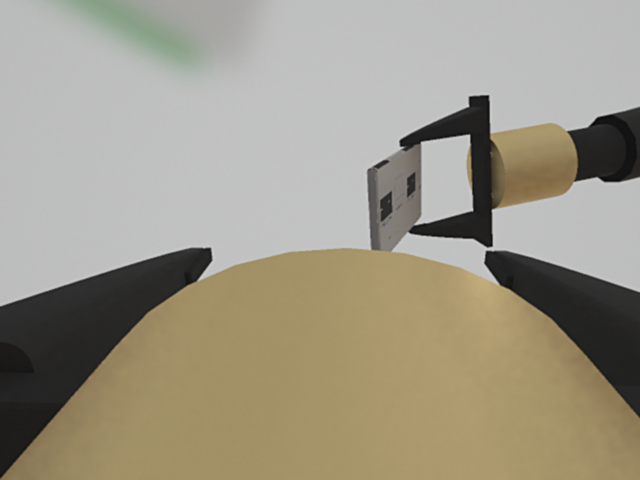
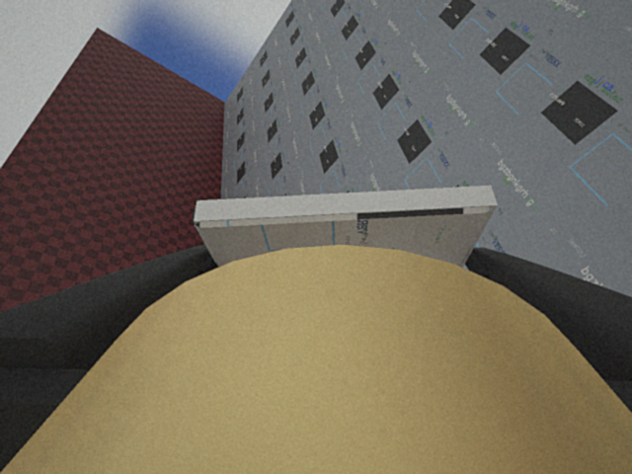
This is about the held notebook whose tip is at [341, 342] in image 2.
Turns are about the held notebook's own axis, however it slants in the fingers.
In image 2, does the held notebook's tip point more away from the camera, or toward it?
away
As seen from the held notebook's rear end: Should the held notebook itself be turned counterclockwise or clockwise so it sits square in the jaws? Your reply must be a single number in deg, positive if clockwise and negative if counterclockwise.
+4
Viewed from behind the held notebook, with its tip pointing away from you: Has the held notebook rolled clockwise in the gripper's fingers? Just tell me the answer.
no
